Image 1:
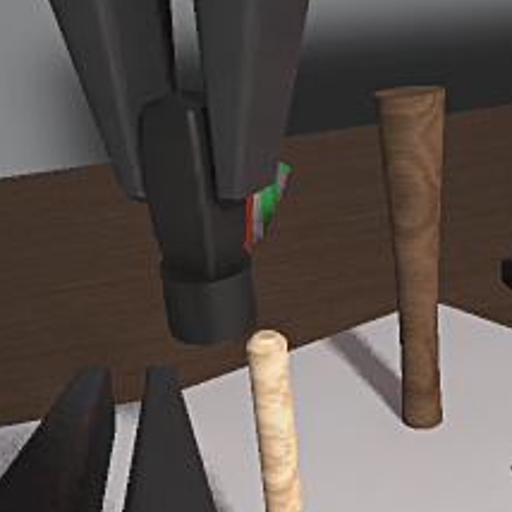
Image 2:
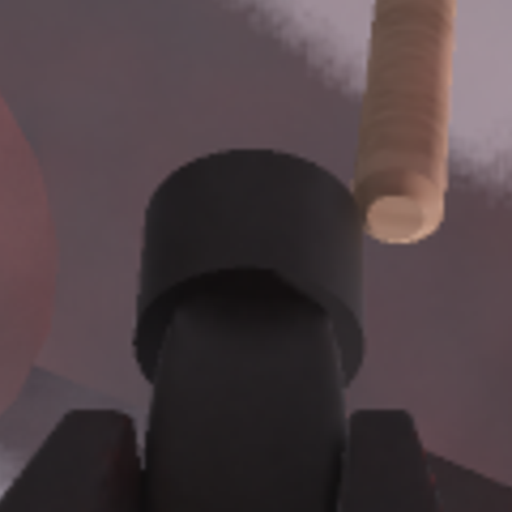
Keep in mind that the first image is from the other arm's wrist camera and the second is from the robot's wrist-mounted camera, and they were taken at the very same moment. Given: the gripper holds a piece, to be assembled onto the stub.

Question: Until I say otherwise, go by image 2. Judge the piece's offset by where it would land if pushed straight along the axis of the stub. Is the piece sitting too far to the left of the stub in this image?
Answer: Yes

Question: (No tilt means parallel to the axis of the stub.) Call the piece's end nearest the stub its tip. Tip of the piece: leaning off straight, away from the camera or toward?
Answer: Toward

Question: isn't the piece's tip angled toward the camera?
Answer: yes

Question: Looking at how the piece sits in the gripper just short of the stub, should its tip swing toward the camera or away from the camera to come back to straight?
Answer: Its tip should swing 6° away from the camera.

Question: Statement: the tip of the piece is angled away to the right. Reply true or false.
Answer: false
